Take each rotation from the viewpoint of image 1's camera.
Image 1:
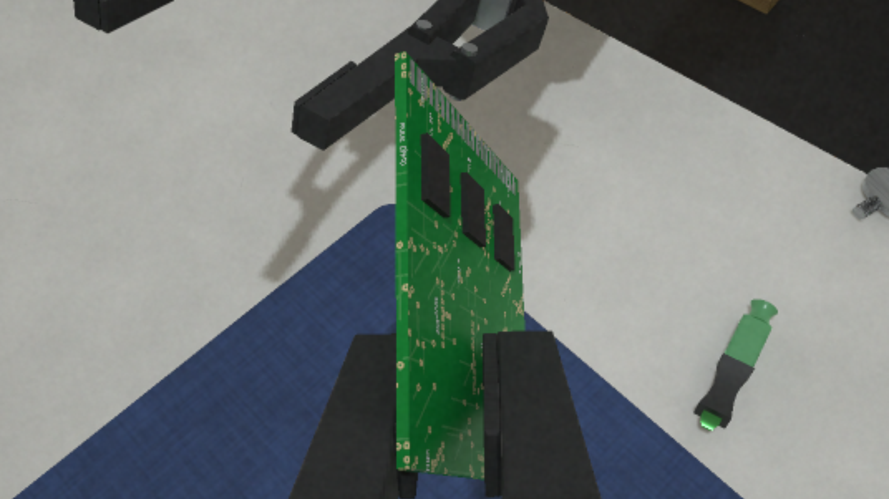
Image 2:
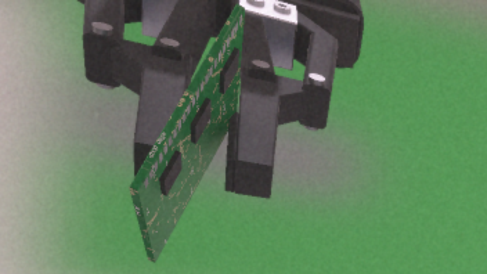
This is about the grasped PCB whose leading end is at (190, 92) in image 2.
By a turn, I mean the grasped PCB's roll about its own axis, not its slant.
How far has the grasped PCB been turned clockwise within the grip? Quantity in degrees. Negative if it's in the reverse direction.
-19.9

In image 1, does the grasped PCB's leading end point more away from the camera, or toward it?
away
